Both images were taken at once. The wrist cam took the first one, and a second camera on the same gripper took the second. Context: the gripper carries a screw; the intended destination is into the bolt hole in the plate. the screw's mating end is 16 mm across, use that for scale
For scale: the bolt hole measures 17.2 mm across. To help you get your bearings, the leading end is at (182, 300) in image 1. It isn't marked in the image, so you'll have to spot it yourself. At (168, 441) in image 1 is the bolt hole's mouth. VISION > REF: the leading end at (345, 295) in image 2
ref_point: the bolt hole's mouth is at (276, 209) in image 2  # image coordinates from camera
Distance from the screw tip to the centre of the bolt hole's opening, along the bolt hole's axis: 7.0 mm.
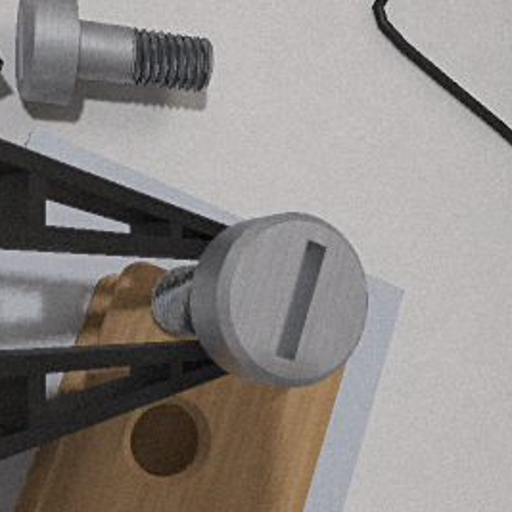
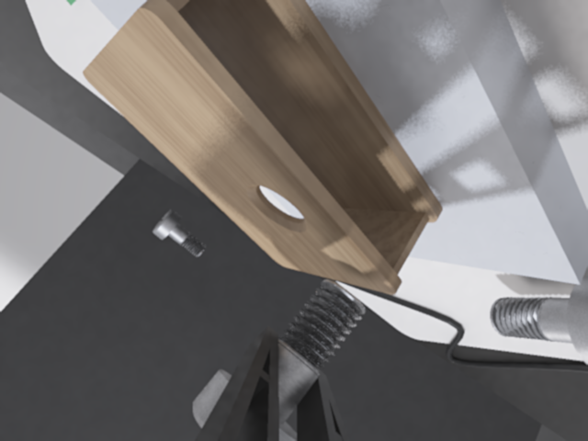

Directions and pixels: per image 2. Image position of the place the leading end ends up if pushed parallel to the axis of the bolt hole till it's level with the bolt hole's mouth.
(356, 276)
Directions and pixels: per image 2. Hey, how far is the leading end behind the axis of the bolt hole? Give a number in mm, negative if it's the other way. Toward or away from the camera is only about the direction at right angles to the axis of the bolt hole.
10.2
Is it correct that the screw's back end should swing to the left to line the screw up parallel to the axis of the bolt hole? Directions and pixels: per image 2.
No
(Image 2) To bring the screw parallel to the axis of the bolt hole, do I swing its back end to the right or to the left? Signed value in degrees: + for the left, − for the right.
-5
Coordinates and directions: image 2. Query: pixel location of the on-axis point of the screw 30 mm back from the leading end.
(282, 377)
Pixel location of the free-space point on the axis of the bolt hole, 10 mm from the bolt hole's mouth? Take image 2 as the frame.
(256, 236)
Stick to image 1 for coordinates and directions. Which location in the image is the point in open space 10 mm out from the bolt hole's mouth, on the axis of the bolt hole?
(181, 445)
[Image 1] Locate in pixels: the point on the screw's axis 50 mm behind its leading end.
(295, 299)
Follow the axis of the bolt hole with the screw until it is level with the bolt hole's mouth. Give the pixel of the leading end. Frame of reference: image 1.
(173, 302)
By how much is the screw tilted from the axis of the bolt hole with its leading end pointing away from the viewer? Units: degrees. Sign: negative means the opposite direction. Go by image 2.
-4
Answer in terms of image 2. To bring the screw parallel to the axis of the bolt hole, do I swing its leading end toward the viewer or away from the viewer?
Away
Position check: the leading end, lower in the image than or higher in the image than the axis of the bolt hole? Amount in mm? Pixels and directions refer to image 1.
Higher, 32.4 mm
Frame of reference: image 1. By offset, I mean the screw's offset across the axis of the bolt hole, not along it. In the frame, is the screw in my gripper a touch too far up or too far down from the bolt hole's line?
up
